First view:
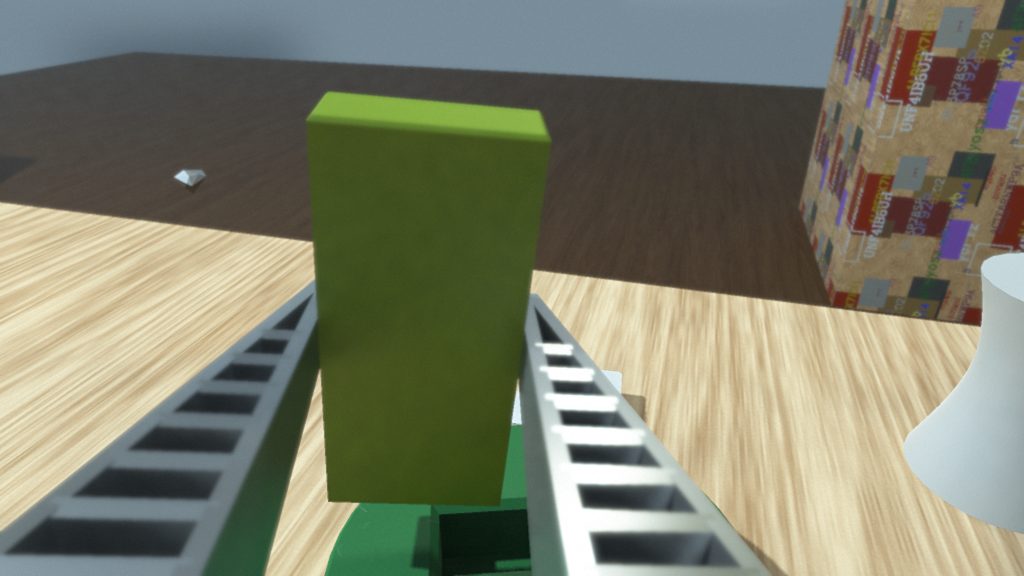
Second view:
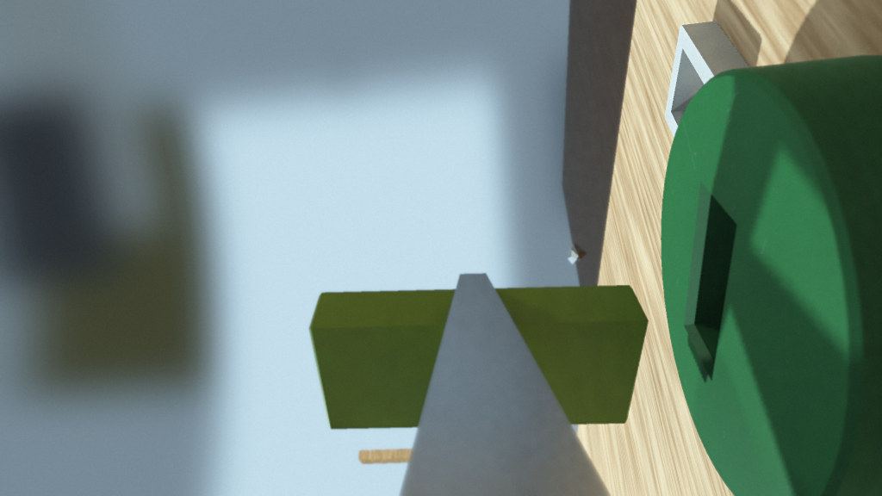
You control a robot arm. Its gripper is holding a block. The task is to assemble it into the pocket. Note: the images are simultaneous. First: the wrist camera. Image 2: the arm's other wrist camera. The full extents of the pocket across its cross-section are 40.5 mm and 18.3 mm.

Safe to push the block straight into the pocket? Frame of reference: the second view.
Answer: No. Swing the block's back end 2 degrees down in the image and 6 degrees away from the camera, pivoting on its tip. Move the block 1.8 cm up in the image and 1.7 cm towards the camera. Then slide it straight in.
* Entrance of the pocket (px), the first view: (522, 532)
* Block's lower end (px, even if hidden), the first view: (417, 480)
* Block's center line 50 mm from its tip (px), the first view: (425, 293)
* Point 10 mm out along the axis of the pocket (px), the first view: (523, 502)
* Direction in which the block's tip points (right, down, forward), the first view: [-0.11, 0.85, 0.51]
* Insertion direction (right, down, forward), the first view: [-0.01, 0.89, 0.46]
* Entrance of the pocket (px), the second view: (706, 282)
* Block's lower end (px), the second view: (629, 355)
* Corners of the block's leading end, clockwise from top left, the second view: (632, 288), (648, 320), (627, 419), (614, 384)
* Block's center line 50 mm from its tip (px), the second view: (447, 359)
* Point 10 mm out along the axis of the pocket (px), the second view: (664, 285)
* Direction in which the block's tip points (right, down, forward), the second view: [1.00, -0.02, -0.02]
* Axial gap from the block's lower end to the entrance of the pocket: 1.7 cm
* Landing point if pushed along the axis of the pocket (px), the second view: (693, 352)
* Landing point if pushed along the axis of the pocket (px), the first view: (421, 532)
